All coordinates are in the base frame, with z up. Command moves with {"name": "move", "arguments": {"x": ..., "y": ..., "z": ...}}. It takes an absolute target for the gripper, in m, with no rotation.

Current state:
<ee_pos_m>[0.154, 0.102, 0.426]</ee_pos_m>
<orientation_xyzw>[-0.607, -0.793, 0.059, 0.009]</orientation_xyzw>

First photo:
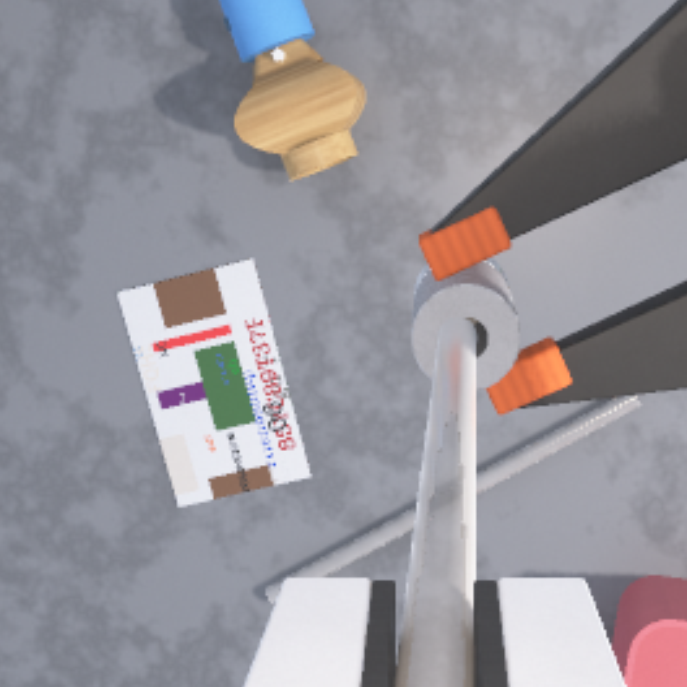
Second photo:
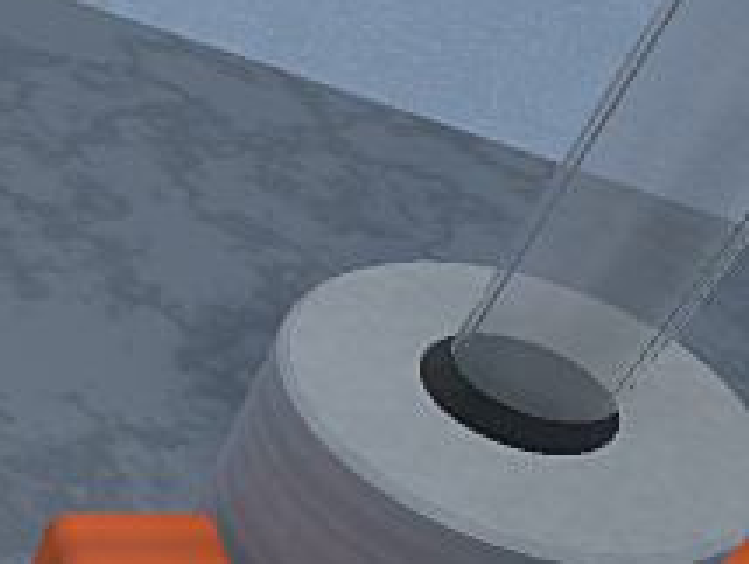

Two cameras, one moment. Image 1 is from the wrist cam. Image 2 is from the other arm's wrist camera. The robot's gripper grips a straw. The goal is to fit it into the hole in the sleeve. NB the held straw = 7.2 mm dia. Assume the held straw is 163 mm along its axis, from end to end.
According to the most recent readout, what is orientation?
[-0.607, -0.793, 0.059, 0.009]
